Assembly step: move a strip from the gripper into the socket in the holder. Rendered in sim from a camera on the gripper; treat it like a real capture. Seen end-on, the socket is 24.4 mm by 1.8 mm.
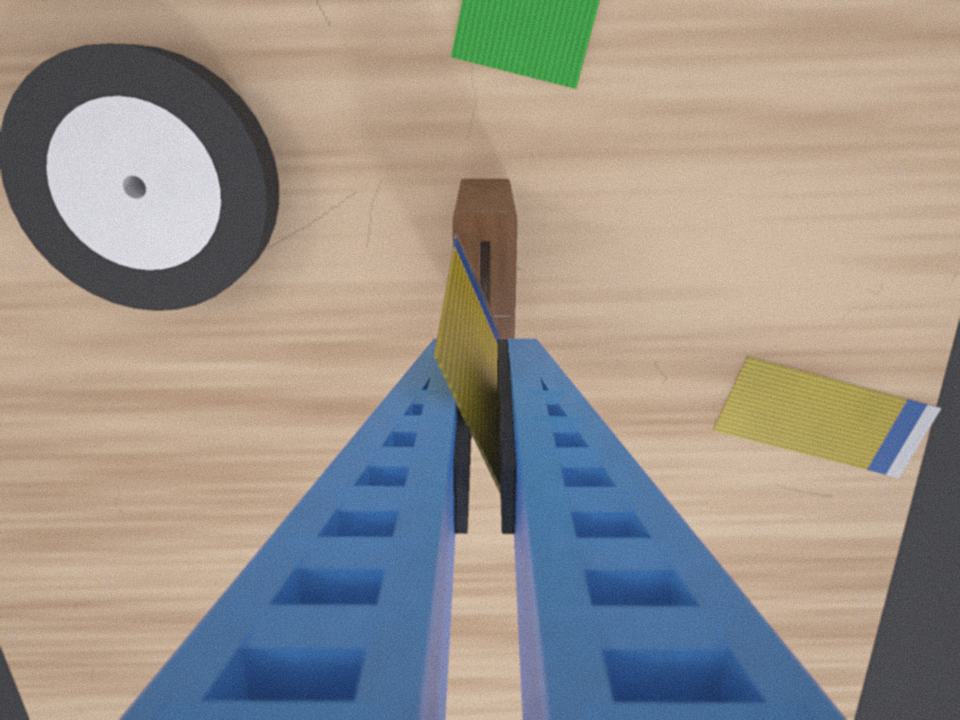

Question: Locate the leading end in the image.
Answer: (480, 289)
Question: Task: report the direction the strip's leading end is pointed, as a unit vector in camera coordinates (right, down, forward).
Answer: [0.00, -0.40, 0.92]
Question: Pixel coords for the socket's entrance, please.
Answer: (484, 303)
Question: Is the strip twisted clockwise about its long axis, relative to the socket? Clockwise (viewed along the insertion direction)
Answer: No
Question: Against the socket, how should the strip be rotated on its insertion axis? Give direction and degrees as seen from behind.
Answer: Clockwise 22°
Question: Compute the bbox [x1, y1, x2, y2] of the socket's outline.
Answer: [479, 241, 489, 361]
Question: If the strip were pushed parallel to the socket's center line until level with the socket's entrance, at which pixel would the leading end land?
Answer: (480, 287)
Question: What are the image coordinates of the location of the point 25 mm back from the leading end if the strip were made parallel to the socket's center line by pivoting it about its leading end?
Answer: (479, 338)
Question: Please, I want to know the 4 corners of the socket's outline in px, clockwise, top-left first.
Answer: (480, 241), (489, 241), (489, 361), (479, 361)
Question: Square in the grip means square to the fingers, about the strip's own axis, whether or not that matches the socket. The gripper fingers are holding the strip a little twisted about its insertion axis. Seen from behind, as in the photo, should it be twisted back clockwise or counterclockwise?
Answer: Clockwise
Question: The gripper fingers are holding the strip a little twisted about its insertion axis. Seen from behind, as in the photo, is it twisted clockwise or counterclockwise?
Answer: Counterclockwise
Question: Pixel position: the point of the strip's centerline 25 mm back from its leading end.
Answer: (479, 338)
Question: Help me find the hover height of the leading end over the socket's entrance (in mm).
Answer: 1.3 mm
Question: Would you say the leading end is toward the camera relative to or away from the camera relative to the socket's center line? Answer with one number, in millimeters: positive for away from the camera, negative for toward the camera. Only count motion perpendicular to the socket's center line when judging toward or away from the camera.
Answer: -3.3
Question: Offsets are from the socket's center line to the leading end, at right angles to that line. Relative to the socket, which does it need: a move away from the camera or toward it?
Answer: away
